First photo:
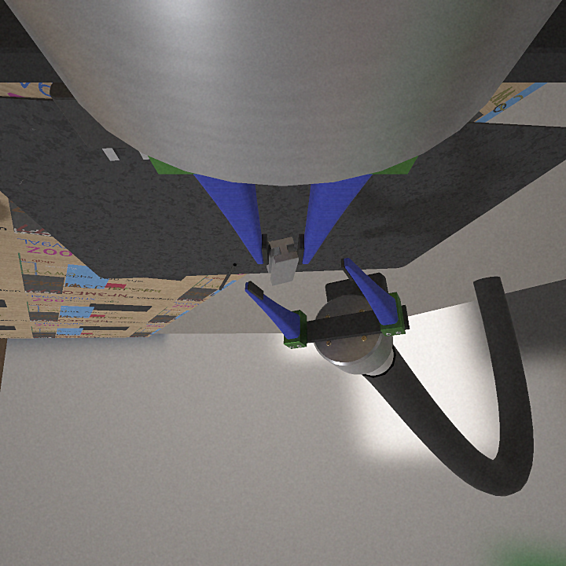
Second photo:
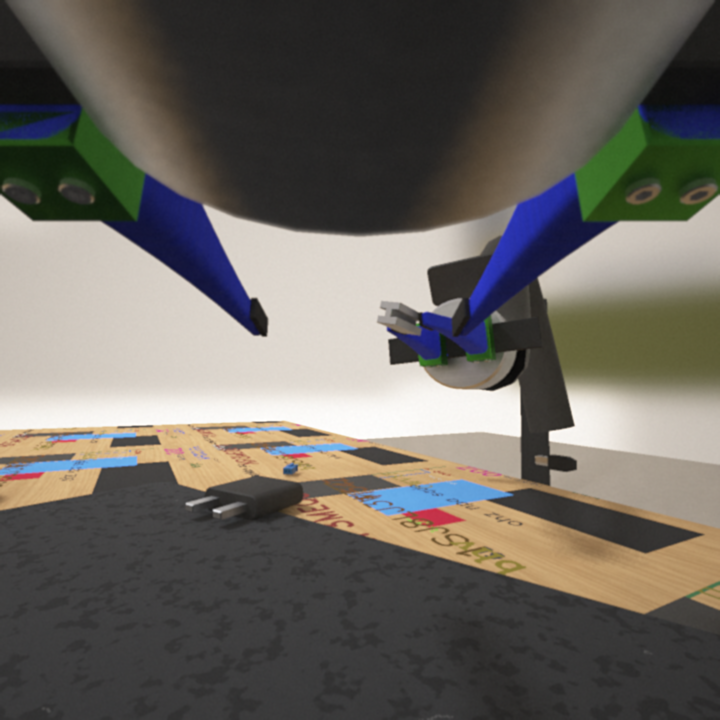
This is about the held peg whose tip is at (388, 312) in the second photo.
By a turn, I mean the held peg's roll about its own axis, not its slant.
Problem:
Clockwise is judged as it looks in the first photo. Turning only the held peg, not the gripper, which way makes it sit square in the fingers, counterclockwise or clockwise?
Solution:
Clockwise
